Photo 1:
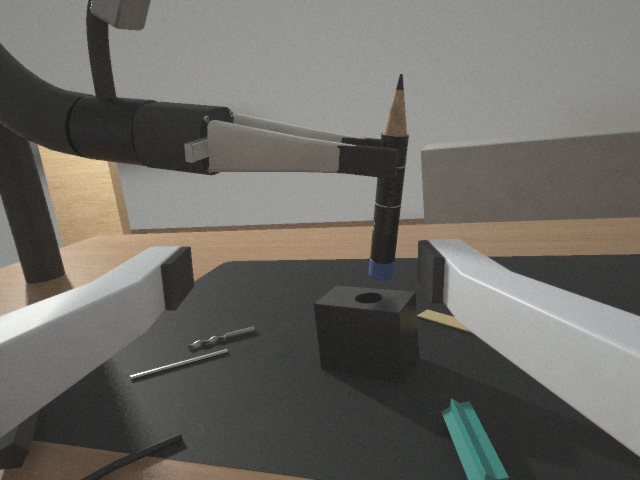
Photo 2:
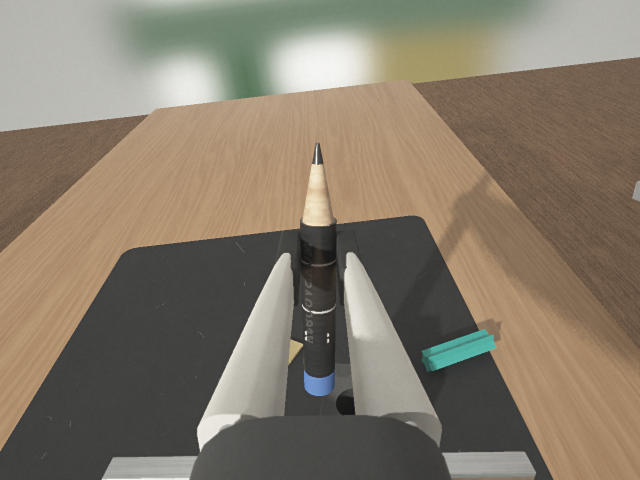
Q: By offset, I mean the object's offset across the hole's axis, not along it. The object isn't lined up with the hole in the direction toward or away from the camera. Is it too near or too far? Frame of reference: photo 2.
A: Too far
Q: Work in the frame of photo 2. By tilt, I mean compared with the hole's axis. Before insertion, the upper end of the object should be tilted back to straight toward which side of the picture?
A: Left
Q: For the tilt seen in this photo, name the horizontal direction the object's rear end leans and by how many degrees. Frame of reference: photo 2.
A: Right, 7°
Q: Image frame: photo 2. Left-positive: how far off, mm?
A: 17 mm
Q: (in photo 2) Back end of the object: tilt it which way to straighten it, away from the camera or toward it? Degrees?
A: Toward the camera, 10°
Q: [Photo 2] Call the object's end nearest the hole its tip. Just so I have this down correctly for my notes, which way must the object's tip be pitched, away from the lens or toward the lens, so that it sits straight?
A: Away
